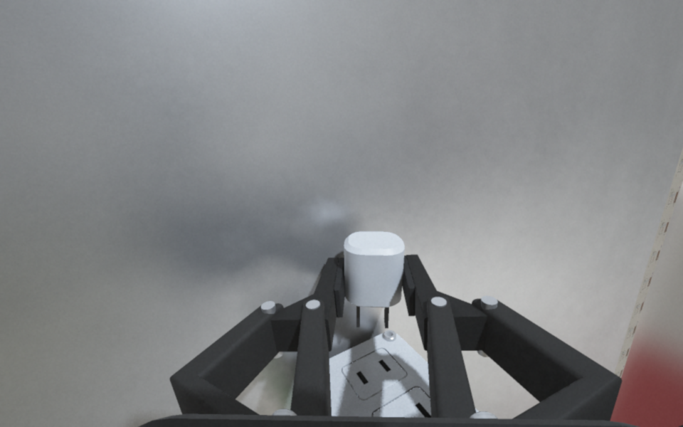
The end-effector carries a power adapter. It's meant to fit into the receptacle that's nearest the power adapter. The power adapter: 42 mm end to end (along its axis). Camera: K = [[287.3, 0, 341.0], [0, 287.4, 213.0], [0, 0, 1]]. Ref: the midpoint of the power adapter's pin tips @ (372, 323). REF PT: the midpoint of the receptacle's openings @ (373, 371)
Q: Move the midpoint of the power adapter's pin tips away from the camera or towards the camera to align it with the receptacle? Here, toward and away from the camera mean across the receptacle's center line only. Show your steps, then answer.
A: Tip at (372, 323), receptacle at (373, 371)
Gap along the axis ≈ 24.7 mm
Pushed straight in, it lands at (374, 365)
Its miss has a component of 6.2 px away from the camera
Scale that way ≈ 1.73 px/mm
Offset = 6.2 / 1.73 = 3.6 mm
=> Towards
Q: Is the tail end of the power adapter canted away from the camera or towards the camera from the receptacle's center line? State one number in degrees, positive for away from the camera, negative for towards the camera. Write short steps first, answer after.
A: If it were straight, the power adapter would be seen about 50° from end-on
It's seen about 49° from end-on
Its tail end leans 50 - 49 = 1° towards the camera, so its tip points away from the camera
=> -1
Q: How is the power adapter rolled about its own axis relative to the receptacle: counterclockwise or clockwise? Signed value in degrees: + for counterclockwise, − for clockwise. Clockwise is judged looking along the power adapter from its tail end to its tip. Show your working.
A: Across its tip, its midline runs from (356, 322) to (387, 324)
Matched to the receptacle, that would run from (358, 328) to (384, 318)
So it's rolled about 32° clockwise
=> -32
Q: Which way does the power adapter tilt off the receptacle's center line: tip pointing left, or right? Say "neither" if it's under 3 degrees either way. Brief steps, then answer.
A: Tip at (372, 323)
30 mm back along its center line: (373, 266)
If it were straight, that would be at (368, 265)
The difference has a component of 5.0 px right
At about 2.36 px/mm, that's 5.0 / 2.36 = 2.1 mm
Its tail end leans asin(2.1 / 30) = 4° that way, so its tip points left
=> Left
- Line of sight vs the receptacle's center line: 42 degrees
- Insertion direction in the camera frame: [0.09, 0.94, 0.32]
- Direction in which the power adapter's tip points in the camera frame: [0.02, 0.94, 0.34]
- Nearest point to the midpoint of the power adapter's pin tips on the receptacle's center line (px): (370, 329)
